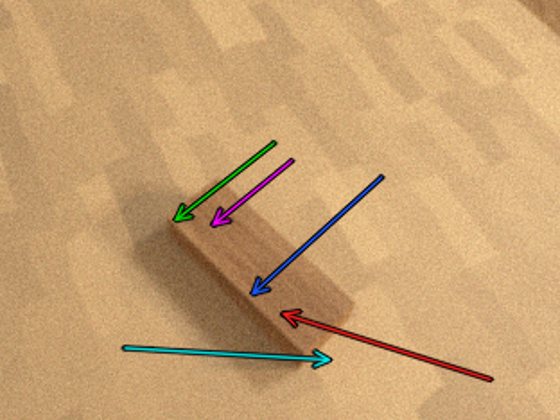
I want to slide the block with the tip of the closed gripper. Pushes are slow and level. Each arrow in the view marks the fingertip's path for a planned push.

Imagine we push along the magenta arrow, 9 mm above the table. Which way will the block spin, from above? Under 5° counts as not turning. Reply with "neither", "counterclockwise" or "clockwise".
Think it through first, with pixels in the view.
The push goes from [291, 160] to [213, 224].
In the view, it goes mostly left.
The center of mass is at [256, 267].
The push's line passes above the center of mass.
Pushing left, above the center of mass, turns it counterclockwise.
Answer: counterclockwise
